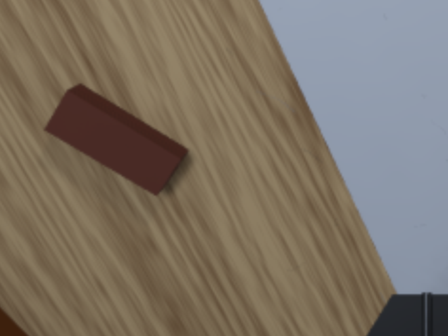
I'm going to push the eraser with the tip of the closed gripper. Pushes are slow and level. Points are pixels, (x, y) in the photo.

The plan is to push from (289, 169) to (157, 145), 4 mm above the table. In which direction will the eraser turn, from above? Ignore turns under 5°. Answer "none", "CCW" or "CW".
none
